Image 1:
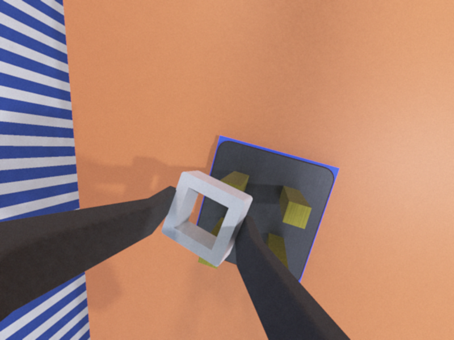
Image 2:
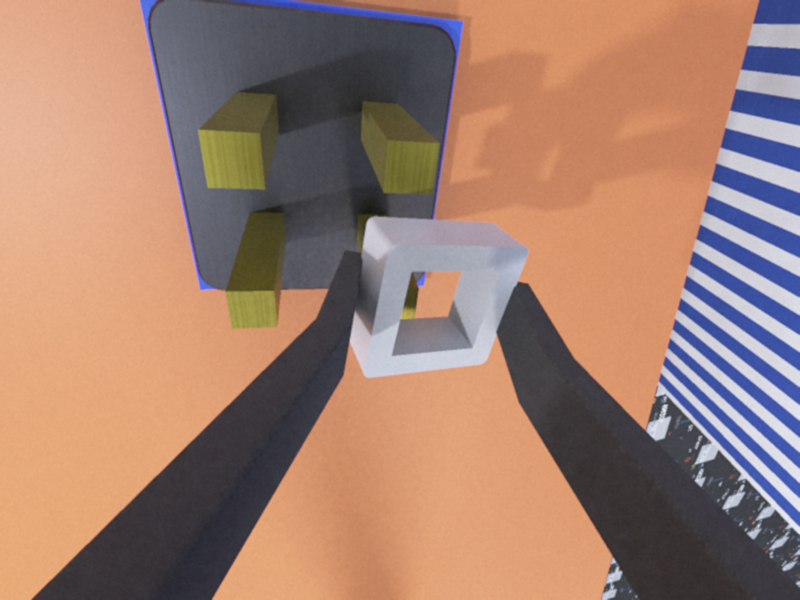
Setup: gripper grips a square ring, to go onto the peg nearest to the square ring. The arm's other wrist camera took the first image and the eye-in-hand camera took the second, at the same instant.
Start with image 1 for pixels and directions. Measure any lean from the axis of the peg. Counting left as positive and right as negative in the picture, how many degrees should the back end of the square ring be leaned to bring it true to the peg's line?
-10°

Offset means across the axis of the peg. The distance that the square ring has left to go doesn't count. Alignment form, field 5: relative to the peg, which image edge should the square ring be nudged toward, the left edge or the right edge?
Right edge

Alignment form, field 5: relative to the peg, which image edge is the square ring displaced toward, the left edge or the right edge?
Left edge

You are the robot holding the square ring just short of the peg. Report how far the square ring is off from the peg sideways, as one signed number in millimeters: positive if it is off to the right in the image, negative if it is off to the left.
-7 mm

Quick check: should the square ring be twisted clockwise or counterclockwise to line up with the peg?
counterclockwise

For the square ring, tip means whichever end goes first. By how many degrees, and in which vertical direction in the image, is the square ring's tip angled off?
3° down

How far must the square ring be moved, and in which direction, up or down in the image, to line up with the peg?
9 mm up

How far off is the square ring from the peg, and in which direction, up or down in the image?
9 mm down

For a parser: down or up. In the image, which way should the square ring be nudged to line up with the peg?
up
